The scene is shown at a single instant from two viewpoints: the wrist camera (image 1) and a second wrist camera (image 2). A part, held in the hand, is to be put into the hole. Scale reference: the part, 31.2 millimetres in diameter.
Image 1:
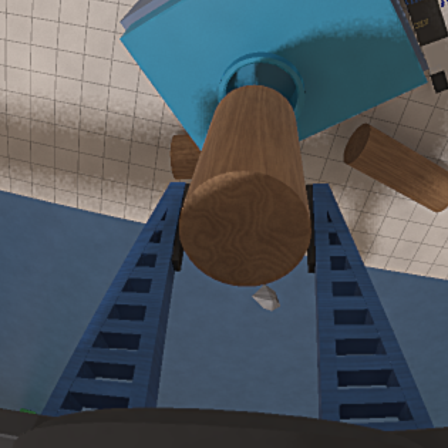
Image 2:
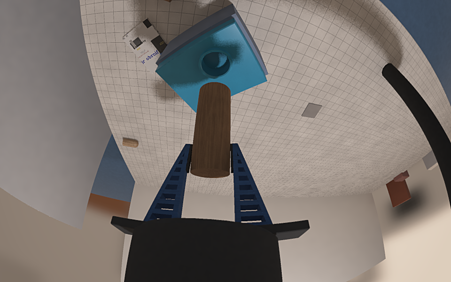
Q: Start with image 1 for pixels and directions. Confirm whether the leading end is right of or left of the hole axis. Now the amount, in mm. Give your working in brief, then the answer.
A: Leading end at [254, 125], hole at [261, 97]
Gap along the axis ≈ 41.5 mm
Pushed straight in, it lands at [259, 78]
Its miss has a component of 3.6 px left
Scale that way ≈ 2.25 px/mm
Offset = 3.6 / 2.25 = 1.6 mm
Final answer: left, 1.6 mm
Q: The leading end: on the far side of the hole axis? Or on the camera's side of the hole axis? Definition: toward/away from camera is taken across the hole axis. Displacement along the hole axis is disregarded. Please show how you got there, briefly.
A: Image 1: leading end at [254, 125], hole at [261, 97]
Image 2: leading end at [215, 92], hole at [215, 64]
Let g be the gap along the axis, d the offset away from image 1's camera, and s the offset to the right in image 1
s ≈ -1.6 mm
In image 1 it looks 10.8 mm out along the axis: 0.45 g + 0.89 d + 0.01 s = 10.8
In image 2 it looks 27.7 mm out along the axis: 0.48 g - 0.88 d + 0.01 s = 27.7
Solving: g = 41.5 mm, d = -8.8 mm
Final answer: camera's side
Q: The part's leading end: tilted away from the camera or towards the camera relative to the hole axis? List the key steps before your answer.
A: Leading end at [254, 125]
50 mm back along its center line: [249, 179]
If it were straight, that would be at [245, 209]
The difference has a component of 28.2 px towards the camera
At about 2.73 px/mm, that's 28.2 / 2.73 = 10.3 mm
Its tail end leans asin(10.3 / 50) = 12° that way, so its leading end points away from the camera
Final answer: away
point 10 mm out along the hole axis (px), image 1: [260, 107]
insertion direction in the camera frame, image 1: [0.00, -0.57, 0.82]
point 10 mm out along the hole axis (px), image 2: [215, 69]
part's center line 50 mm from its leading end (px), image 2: [211, 138]
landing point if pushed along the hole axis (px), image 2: [216, 71]
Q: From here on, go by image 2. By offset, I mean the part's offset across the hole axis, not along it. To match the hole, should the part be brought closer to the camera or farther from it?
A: Closer
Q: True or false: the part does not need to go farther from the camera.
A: True
